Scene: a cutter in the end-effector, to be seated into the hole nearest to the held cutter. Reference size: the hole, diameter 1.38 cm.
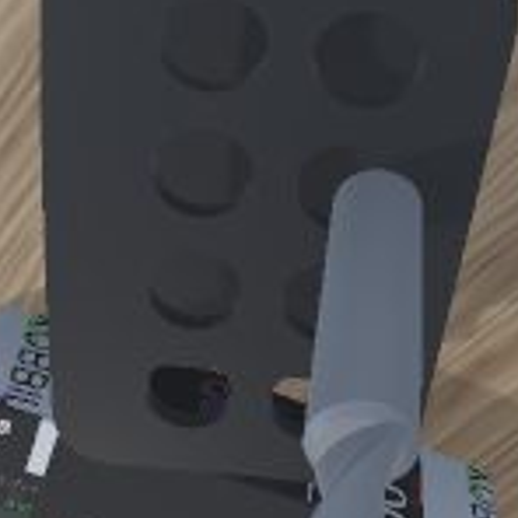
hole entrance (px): (346, 189)
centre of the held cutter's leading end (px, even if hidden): (378, 203)
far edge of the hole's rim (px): (346, 232)
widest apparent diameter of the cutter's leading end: 71 px
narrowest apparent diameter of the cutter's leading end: 58 px
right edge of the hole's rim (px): (398, 190)
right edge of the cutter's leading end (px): (413, 205)
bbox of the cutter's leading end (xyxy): [342, 173, 413, 232]
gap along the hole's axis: 0.4 mm
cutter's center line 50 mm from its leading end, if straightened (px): (379, 423)
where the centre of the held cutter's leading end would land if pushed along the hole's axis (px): (378, 202)
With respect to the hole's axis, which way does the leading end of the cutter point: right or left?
right
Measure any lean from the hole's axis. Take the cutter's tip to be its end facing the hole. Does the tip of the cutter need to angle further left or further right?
Further left
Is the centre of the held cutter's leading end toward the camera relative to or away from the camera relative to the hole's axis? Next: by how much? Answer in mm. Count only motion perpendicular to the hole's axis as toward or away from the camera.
away, 2.0 mm
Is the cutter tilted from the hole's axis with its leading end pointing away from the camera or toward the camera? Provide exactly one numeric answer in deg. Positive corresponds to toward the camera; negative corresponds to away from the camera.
2.0
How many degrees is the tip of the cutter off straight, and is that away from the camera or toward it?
2.0°, toward the camera
